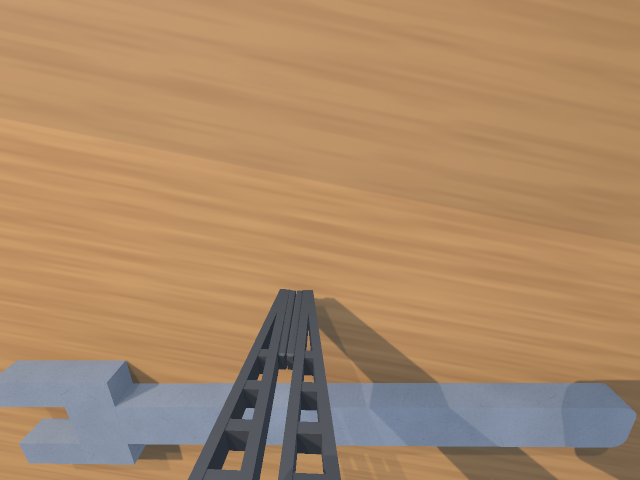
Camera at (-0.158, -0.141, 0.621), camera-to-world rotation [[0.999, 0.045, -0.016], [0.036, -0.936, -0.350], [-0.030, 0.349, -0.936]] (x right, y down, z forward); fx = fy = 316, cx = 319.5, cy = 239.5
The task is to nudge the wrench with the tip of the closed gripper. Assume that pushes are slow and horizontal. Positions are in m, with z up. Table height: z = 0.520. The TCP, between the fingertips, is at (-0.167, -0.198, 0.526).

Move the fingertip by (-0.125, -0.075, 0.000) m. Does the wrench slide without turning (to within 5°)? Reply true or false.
false

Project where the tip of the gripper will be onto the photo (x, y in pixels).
(9, 433)

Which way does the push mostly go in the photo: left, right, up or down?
left
